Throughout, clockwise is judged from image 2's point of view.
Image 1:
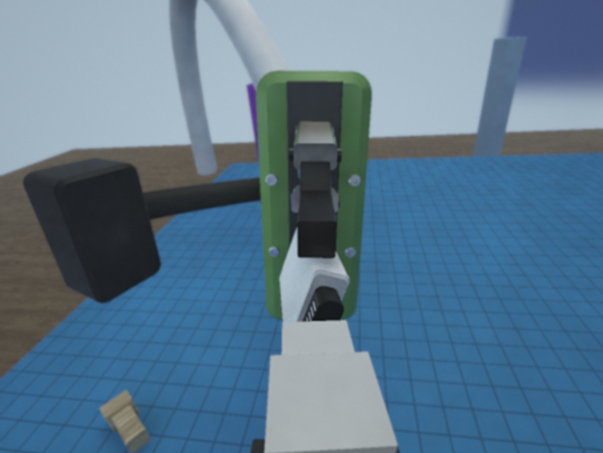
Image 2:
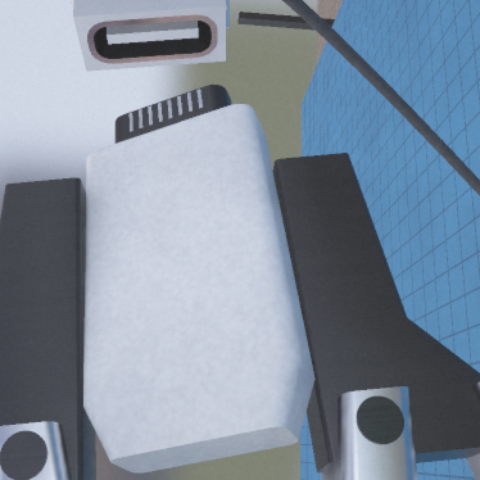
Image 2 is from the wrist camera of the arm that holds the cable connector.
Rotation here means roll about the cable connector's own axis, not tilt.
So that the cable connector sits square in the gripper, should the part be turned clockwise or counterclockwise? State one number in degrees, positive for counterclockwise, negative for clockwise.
-19
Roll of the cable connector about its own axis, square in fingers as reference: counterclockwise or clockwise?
Counterclockwise
